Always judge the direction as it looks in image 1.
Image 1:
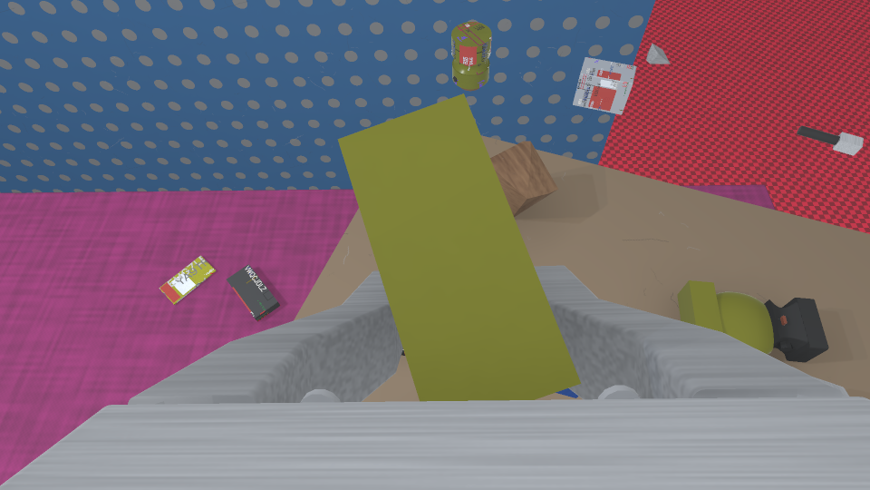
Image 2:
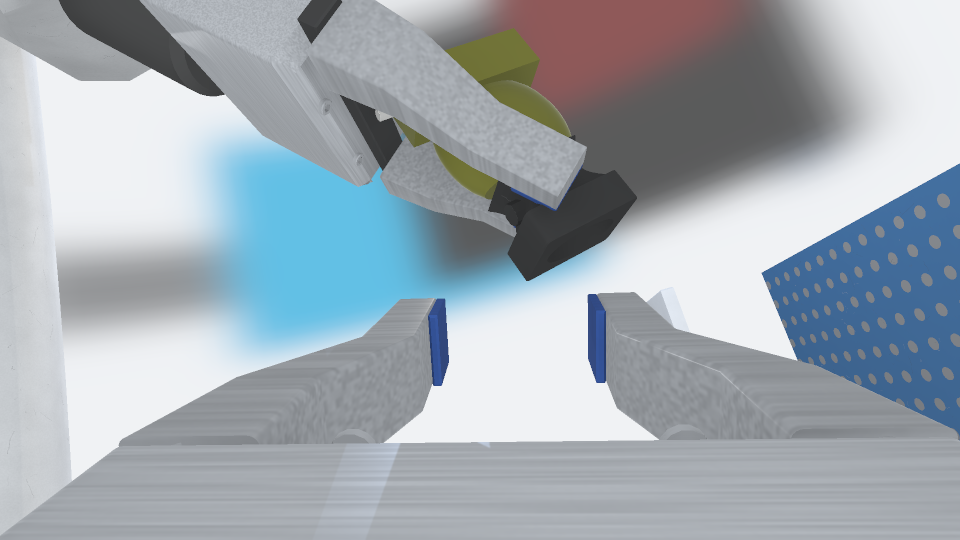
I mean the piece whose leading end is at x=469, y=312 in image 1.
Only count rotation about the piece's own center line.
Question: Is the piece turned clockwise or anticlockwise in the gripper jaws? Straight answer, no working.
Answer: Anticlockwise
